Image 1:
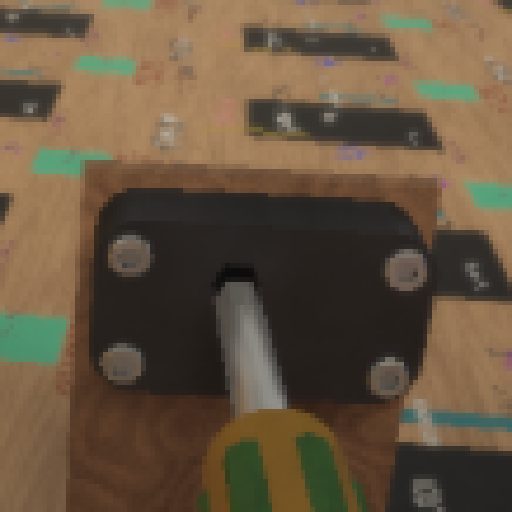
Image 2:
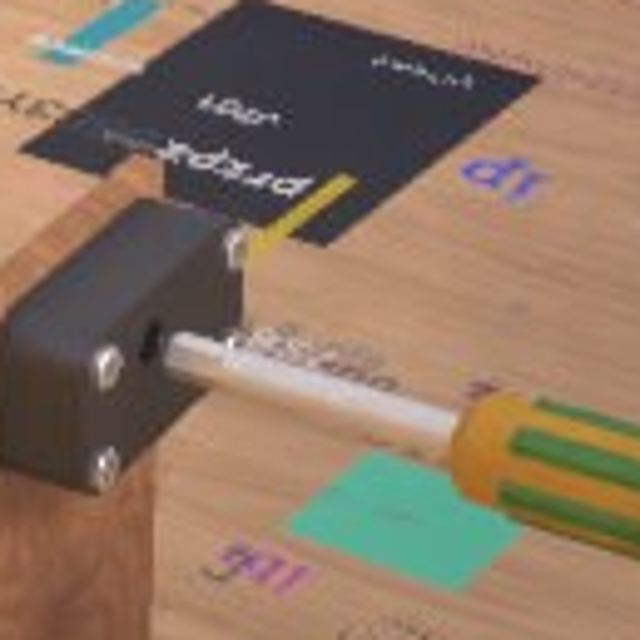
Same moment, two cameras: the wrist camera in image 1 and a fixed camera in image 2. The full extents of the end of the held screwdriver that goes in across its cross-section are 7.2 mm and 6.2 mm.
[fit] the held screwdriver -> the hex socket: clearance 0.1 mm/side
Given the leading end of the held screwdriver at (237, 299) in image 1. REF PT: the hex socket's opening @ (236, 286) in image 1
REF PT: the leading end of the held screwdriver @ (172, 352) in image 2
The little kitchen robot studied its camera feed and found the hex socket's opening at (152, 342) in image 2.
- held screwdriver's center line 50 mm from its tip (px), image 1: (271, 462)
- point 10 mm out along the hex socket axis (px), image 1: (242, 311)
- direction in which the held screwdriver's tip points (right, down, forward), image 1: [0.00, -0.48, 0.88]
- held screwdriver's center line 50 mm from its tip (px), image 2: (469, 442)
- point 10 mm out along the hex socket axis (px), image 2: (209, 359)
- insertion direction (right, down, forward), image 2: [-0.84, -0.27, 0.47]
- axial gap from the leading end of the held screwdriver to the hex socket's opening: 4 mm
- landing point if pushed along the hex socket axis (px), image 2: (151, 347)
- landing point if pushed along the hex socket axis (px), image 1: (235, 290)

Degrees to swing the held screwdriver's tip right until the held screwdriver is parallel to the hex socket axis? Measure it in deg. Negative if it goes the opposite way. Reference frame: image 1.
0

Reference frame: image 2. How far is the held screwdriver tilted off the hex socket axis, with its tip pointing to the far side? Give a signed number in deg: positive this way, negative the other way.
0

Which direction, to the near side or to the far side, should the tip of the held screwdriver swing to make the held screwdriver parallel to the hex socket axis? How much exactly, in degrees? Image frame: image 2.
0°
